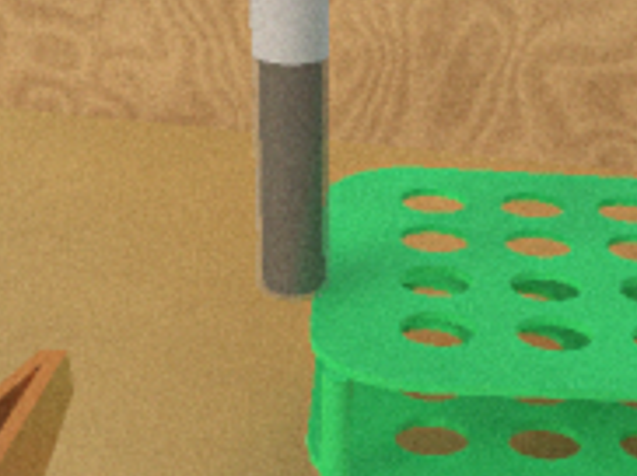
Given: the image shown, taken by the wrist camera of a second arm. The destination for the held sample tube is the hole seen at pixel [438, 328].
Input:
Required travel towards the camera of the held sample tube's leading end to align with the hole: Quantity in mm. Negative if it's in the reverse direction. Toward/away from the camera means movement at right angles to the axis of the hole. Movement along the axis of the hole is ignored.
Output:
13.5

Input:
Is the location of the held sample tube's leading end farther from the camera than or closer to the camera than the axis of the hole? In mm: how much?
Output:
13.5 mm farther

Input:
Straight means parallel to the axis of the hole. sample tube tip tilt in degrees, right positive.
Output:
1.5

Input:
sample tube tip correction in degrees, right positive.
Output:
-1.5
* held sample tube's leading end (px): [294, 288]
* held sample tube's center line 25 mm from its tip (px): [292, 156]
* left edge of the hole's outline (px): [398, 326]
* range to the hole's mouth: 28.3 cm
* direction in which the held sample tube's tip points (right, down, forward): [-0.05, 0.89, 0.45]

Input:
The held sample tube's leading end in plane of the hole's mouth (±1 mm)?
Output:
yes
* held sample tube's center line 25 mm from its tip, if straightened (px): [296, 156]
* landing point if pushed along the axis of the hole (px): [294, 290]
